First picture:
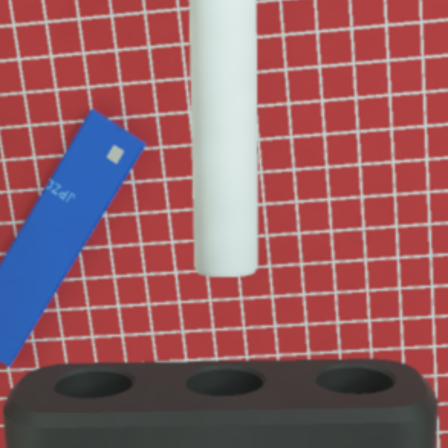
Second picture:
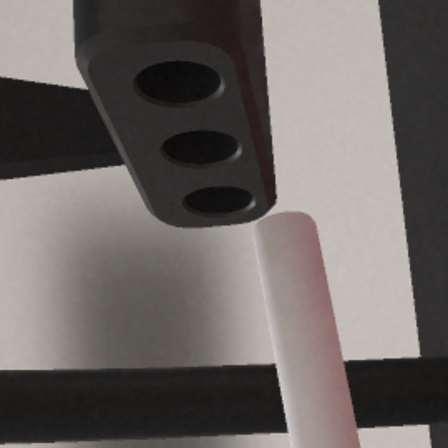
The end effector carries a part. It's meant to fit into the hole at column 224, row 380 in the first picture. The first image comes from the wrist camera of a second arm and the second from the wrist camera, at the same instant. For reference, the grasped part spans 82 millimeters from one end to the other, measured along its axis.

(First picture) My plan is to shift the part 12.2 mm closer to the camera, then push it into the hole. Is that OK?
No. Tilt the part's tail end 5° closer to the camera, pivoting on its tip. Then make that move, and slide it straight in.
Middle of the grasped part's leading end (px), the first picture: [226, 271]
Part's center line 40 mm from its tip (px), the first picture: [222, 18]
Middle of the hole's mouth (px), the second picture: [201, 150]
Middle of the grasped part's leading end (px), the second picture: [283, 224]
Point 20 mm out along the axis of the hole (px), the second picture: [209, 263]
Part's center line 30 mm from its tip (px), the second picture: [317, 400]
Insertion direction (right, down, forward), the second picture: [-0.11, -0.96, 0.26]
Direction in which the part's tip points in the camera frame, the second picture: [-0.20, -0.94, 0.26]
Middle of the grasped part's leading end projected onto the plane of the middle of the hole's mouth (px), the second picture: [276, 145]
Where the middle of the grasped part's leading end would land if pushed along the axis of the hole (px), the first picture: [227, 352]
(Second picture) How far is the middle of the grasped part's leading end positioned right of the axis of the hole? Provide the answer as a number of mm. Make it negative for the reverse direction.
12.2
